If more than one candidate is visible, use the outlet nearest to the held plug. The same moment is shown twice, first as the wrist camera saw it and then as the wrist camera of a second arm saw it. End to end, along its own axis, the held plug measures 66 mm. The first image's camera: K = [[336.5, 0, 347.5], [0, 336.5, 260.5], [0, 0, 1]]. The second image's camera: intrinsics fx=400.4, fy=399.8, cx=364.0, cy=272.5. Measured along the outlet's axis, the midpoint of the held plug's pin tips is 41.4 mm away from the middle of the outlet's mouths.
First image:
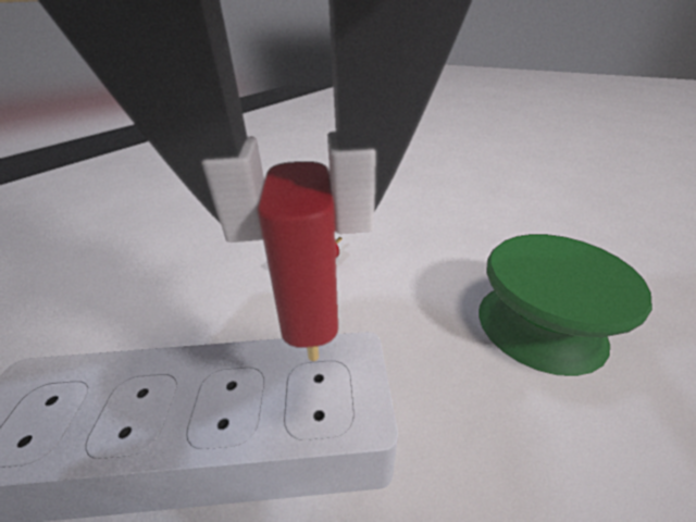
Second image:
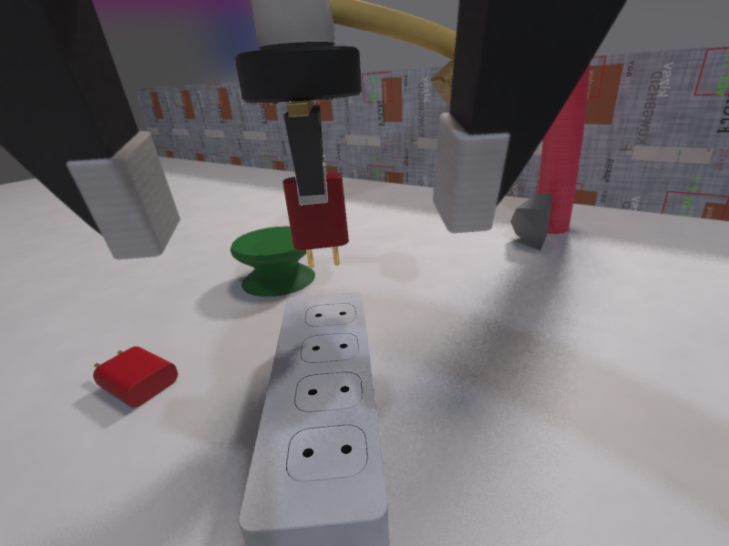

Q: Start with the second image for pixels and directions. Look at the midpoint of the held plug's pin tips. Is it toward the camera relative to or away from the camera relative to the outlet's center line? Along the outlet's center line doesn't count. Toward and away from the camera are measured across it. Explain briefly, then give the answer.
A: The second image: tip at [324, 266], outlet at [330, 314]
The first image: tip at [313, 338], outlet at [318, 396]
Let g be the gap along the axis, d the offset away from the second image's camera, and s the offset to the right in the second image
s ≈ -0.5 mm
In the second image it looks 35.9 mm out along the axis: 0.85 g + 0.52 d = 35.9
In the first image it looks 1.2 mm across the axis (right is positive): 1.0 d - 0.06 s = 1.2
Solving: g = 41.5 mm, d = 1.2 mm
Answer: away

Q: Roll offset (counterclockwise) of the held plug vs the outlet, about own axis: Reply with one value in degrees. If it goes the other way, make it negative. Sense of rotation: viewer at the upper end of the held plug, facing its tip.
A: 1
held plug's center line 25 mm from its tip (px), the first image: [308, 291]
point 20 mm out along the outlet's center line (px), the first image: [315, 371]
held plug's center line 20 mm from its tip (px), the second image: [321, 240]
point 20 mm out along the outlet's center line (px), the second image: [328, 292]
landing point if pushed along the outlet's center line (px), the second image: [329, 313]
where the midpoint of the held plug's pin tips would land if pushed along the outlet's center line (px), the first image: [321, 394]

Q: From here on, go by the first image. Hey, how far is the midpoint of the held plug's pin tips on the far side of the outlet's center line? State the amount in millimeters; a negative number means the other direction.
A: 0.5
